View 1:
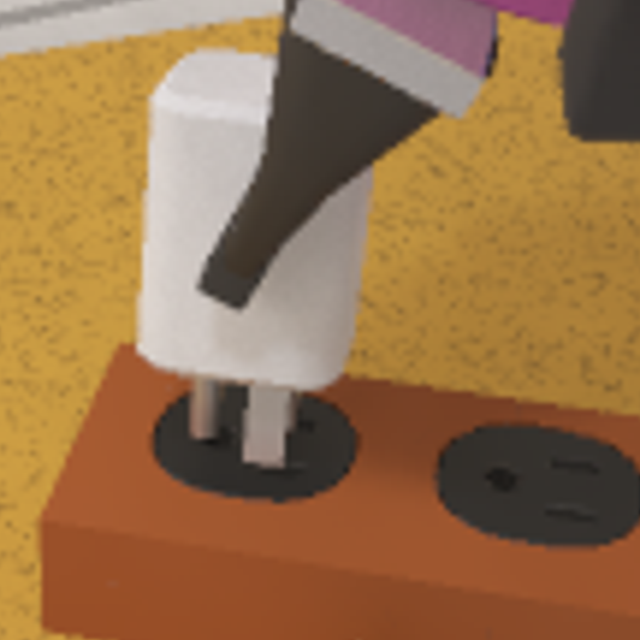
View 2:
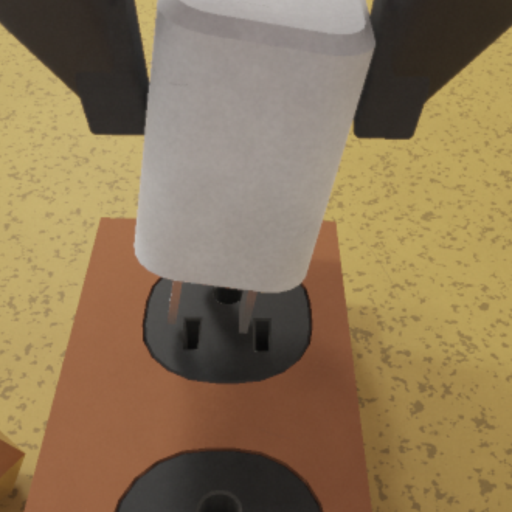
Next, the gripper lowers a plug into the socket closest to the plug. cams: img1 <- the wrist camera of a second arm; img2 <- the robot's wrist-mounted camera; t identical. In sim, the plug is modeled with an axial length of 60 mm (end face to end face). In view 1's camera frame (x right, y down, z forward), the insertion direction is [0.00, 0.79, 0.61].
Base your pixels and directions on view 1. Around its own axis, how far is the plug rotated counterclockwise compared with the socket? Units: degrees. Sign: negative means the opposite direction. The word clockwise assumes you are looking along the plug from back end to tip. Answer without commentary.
0

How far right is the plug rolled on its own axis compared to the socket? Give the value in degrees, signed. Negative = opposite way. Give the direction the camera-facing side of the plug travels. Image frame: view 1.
0

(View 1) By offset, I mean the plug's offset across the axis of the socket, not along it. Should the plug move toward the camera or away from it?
away
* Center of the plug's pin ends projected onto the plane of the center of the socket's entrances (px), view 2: (209, 305)
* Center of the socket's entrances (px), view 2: (227, 313)
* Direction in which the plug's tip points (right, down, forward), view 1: [-0.05, 0.87, 0.48]
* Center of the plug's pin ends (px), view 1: (238, 440)
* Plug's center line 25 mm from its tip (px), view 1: (251, 298)
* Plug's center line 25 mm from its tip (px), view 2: (230, 188)
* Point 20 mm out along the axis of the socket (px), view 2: (227, 228)
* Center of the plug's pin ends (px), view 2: (209, 297)

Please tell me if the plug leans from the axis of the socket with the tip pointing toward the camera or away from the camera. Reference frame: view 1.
Toward

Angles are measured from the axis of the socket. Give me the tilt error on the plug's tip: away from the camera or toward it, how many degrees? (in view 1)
Toward the camera, 9°
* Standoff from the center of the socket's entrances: 2 mm
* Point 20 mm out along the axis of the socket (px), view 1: (260, 338)
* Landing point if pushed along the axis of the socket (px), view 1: (238, 451)

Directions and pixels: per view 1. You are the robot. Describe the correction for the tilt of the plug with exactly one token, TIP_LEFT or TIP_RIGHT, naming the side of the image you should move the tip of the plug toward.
TIP_RIGHT
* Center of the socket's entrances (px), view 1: (254, 440)

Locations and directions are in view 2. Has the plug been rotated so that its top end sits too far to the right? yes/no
yes

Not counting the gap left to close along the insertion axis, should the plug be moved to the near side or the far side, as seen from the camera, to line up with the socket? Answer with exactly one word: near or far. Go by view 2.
near

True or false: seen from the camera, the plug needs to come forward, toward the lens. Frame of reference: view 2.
True
